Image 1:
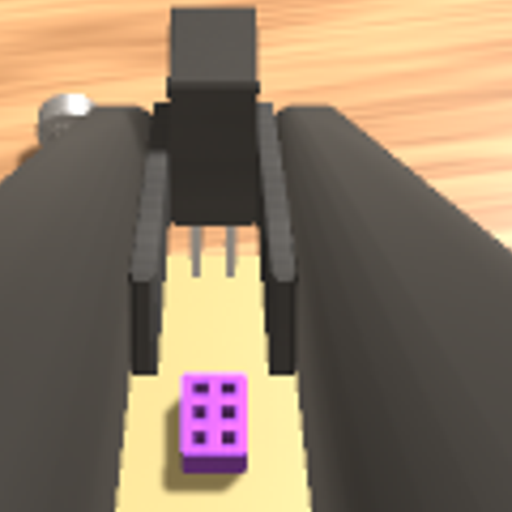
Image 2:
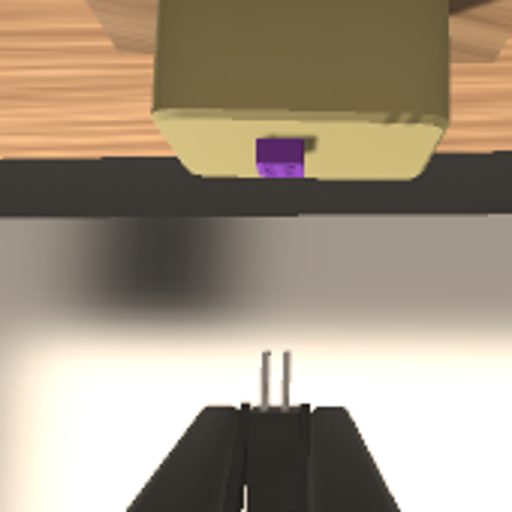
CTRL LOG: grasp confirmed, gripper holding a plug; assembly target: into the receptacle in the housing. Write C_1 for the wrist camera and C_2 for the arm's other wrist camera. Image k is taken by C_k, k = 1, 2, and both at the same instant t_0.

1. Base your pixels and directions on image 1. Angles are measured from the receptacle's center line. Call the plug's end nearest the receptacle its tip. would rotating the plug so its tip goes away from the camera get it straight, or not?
yes
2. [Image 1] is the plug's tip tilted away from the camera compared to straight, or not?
no
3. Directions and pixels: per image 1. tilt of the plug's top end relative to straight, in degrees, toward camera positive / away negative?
-2.8°
